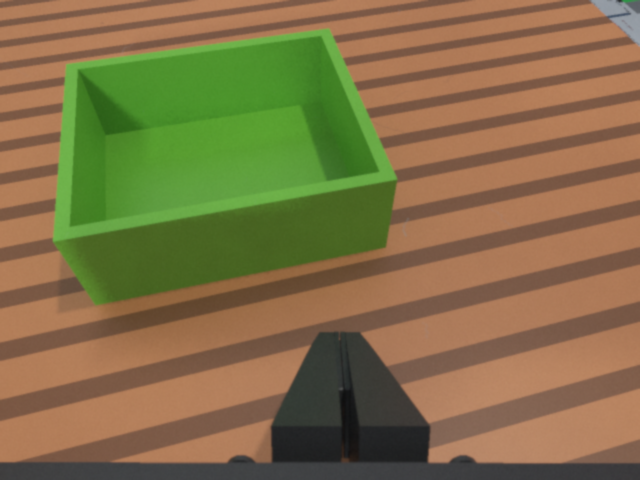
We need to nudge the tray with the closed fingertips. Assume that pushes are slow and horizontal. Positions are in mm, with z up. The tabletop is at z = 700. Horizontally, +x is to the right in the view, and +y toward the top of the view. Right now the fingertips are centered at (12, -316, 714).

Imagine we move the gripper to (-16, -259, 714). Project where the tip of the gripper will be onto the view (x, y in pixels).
(249, 197)

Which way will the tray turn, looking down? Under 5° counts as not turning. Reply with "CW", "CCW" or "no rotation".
no rotation

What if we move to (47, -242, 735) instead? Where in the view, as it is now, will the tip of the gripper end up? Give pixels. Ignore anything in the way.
(448, 112)

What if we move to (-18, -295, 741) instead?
(219, 235)

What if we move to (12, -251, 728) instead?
(335, 148)

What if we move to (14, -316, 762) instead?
(360, 254)
